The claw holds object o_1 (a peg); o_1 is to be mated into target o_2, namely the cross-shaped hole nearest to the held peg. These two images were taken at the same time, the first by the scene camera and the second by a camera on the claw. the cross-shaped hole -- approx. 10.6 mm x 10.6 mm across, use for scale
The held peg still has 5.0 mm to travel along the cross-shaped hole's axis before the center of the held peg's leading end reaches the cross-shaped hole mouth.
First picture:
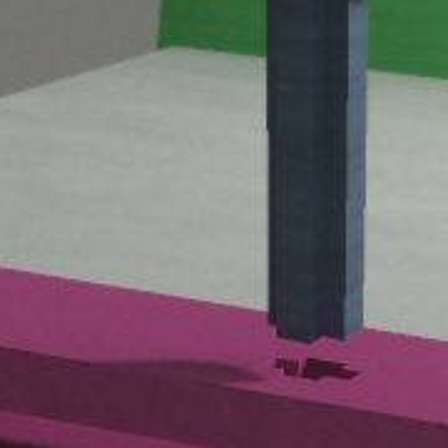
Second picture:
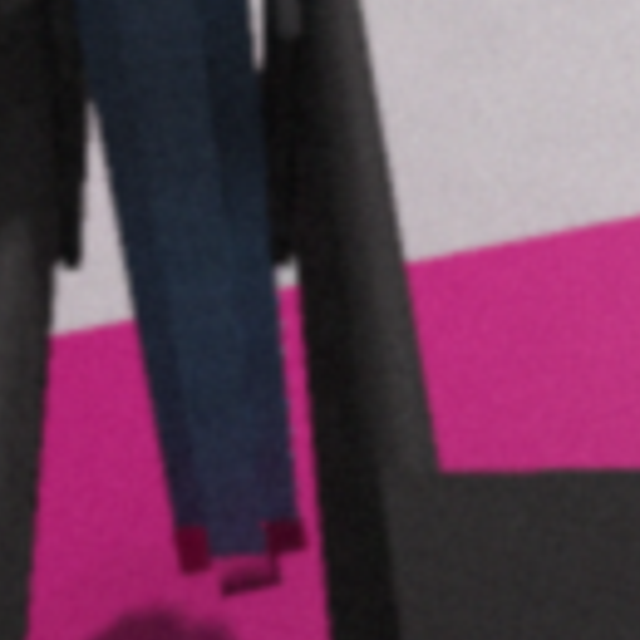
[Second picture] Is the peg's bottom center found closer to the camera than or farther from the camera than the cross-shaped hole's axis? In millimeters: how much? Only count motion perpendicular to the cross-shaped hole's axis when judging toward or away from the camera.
0 mm

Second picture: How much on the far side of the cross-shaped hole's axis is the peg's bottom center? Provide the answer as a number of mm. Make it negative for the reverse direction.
0

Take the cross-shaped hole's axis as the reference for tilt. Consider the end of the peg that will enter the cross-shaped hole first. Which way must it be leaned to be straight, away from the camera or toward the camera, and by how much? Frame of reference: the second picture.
Toward the camera, 12°

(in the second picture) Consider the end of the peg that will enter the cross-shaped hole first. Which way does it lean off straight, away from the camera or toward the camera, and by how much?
Away from the camera, 12°

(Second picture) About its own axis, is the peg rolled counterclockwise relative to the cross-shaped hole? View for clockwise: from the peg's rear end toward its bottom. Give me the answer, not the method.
No

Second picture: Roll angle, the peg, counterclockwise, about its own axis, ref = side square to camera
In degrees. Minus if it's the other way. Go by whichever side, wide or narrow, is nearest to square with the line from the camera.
-4

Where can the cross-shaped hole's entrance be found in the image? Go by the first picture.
(311, 368)

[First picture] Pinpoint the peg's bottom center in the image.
(315, 326)

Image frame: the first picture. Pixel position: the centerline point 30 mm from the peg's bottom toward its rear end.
(317, 70)

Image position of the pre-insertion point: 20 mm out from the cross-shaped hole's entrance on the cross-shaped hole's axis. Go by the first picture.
(329, 196)

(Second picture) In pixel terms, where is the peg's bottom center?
(235, 498)

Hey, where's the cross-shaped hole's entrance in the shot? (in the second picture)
(240, 538)

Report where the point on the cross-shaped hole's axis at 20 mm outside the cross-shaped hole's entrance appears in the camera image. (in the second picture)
(216, 358)

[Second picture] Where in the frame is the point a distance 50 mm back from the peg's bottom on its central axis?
(175, 77)

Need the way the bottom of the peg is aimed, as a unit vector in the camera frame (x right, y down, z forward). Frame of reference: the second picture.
[0.09, 0.72, 0.69]

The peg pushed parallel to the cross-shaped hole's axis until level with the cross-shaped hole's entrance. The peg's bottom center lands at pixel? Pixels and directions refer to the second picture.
(241, 541)

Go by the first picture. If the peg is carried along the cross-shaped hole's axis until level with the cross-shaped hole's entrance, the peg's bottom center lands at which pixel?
(311, 369)

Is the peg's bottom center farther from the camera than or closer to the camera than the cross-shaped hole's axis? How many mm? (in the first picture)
0 mm
